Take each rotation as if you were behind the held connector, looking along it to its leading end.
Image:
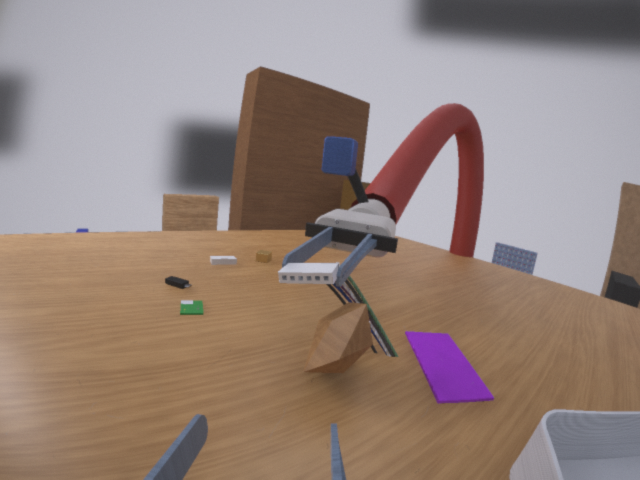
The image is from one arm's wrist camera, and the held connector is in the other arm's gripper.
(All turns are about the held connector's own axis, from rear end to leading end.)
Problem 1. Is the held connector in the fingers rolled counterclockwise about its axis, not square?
no
